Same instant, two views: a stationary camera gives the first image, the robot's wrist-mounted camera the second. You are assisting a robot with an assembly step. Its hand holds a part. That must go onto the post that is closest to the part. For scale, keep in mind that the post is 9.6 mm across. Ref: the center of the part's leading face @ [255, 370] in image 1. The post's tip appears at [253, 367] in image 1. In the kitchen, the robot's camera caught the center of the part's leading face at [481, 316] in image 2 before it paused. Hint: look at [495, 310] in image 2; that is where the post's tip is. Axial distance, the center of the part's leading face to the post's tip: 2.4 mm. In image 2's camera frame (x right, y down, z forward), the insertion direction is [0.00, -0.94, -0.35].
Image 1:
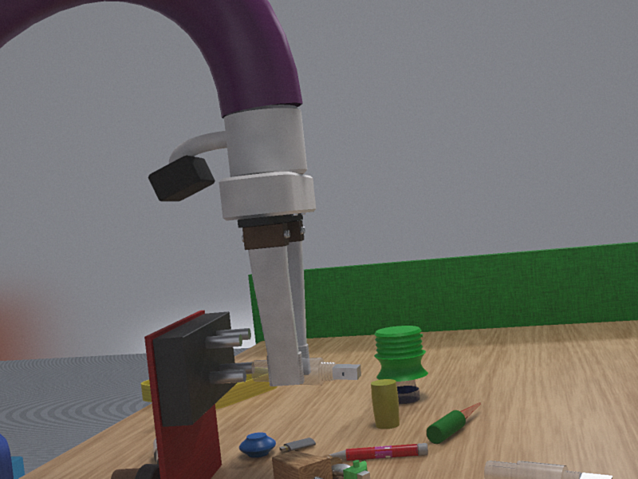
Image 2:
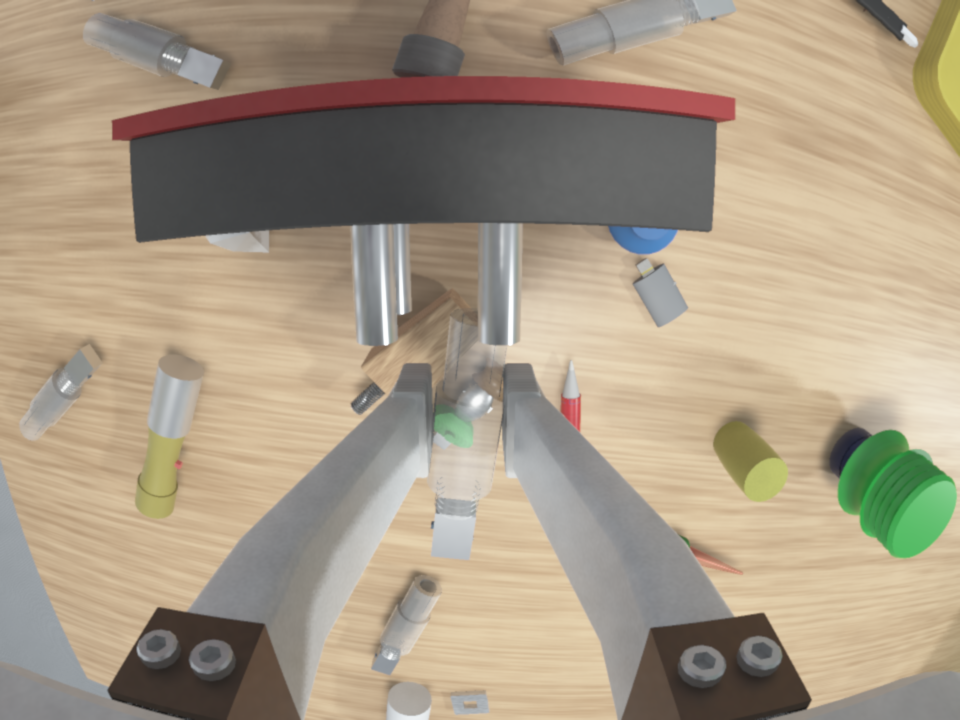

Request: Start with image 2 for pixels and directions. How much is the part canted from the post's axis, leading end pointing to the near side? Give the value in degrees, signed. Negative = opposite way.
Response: 3

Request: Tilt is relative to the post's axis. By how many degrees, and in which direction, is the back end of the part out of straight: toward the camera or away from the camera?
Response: 3°, away from the camera

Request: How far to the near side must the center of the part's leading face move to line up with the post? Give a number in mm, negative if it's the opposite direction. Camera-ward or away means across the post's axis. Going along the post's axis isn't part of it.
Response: 2

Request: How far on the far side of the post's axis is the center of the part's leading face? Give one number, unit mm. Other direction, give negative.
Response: 2

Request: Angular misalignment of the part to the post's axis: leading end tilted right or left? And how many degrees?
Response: 7° right

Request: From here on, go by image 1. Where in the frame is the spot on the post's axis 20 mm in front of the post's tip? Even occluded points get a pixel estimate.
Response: [277, 365]

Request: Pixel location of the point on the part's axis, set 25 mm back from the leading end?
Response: [284, 371]

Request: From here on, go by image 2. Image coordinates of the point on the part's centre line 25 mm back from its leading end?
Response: [470, 396]

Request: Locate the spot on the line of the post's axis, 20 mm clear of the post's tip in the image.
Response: [494, 378]

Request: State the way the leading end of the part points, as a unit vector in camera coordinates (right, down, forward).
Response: [0.12, -0.91, -0.40]

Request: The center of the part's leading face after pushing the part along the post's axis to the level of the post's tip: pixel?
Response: [481, 308]

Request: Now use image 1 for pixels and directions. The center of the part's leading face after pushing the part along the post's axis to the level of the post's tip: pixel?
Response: [252, 370]

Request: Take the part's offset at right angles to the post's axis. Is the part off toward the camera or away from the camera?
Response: toward the camera

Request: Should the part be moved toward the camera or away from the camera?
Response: away from the camera

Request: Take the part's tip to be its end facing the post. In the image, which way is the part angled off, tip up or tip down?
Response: Tip up
